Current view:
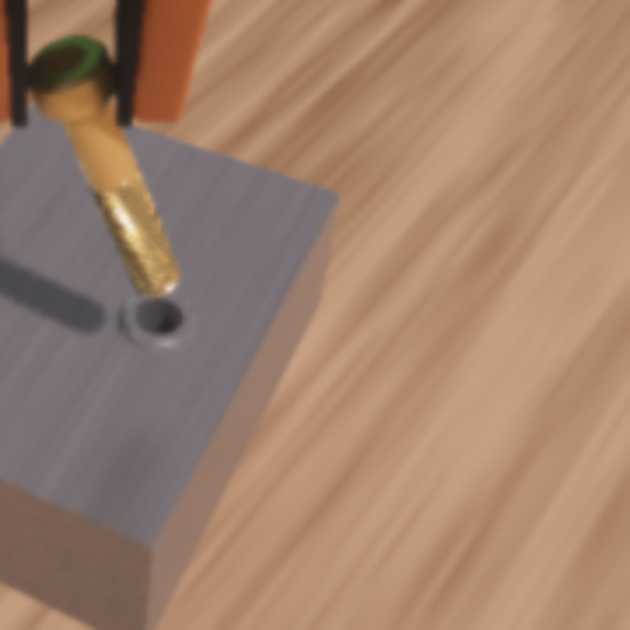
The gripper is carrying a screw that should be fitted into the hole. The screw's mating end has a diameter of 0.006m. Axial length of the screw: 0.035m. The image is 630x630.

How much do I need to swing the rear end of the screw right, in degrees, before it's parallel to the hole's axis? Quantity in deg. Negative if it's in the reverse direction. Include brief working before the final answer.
Tip at (157, 279)
30 mm back along its center line: (78, 93)
If it were straight, that would be at (171, 83)
The difference has a component of 92.6 px left
At about 9.44 px/mm, that's 92.6 / 9.44 = 9.8 mm
Its rear end leans asin(9.8 / 30) = 19° that way, so its tip points right
Answer: +19

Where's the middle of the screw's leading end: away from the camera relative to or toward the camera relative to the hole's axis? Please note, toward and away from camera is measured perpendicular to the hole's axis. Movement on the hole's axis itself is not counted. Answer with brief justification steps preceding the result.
Tip at (157, 279), hole at (158, 316)
Gap along the axis ≈ 14.4 mm
Pushed straight in, it lands at (151, 357)
Its miss has a component of 41.4 px toward the camera
Scale that way ≈ 5.91 px/mm
Offset = 41.4 / 5.91 = 7.0 mm
Answer: toward

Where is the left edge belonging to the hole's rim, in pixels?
(134, 314)

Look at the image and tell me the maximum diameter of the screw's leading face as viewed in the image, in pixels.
48

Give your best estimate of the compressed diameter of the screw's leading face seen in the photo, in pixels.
34

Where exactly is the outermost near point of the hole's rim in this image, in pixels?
(157, 334)

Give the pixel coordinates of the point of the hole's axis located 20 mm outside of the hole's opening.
(167, 205)

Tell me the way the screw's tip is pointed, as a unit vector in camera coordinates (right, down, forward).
[0.35, 0.72, 0.60]
